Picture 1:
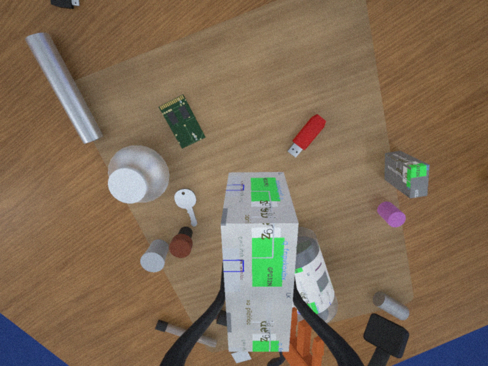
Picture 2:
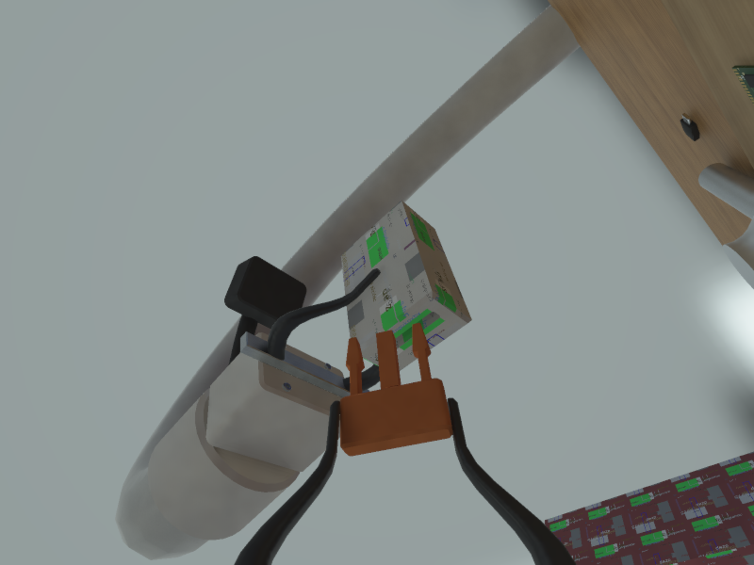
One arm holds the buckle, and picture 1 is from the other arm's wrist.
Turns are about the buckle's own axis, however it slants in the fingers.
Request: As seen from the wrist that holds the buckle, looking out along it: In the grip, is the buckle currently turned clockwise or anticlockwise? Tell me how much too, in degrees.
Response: 14 degrees anticlockwise

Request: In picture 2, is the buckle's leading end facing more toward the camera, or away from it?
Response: away

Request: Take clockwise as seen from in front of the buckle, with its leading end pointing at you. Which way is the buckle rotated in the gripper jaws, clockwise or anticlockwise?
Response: clockwise

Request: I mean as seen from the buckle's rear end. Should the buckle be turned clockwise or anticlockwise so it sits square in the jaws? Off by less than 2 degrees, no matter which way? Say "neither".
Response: clockwise
